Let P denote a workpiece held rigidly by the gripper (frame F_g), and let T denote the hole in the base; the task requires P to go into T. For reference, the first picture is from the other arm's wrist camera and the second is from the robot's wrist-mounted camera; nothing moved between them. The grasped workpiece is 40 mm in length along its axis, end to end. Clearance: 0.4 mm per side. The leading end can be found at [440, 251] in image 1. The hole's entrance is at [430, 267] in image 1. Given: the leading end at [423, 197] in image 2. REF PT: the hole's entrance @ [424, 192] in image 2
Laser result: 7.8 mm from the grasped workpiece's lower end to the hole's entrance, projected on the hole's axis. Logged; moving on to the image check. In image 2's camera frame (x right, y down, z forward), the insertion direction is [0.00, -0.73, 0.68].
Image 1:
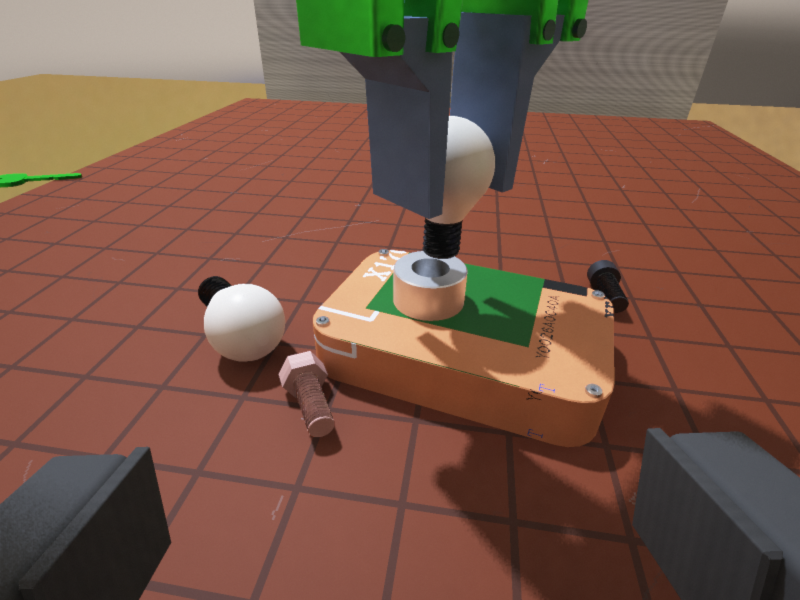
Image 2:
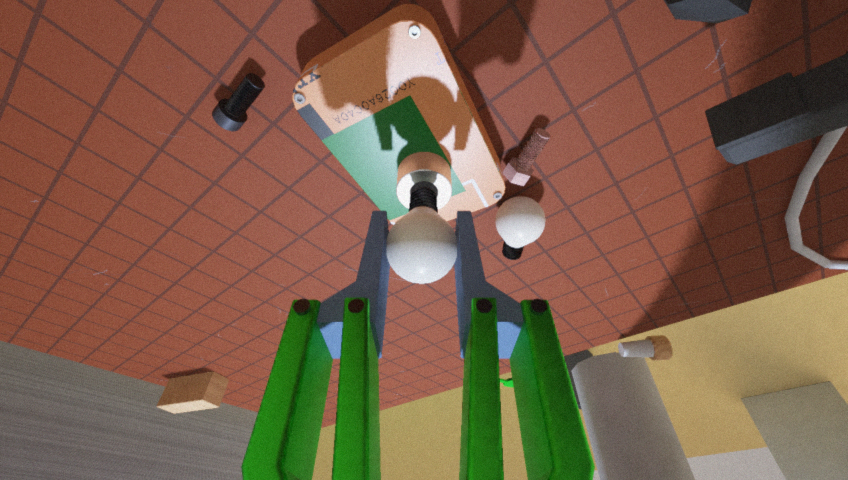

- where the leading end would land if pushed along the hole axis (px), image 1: [439, 272]
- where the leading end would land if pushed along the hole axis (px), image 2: [423, 185]
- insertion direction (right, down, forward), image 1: [-0.02, 0.83, 0.56]
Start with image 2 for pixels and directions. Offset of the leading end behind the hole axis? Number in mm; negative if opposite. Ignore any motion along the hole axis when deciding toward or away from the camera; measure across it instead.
-4.1
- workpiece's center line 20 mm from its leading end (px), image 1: [446, 190]
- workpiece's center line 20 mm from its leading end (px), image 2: [422, 232]
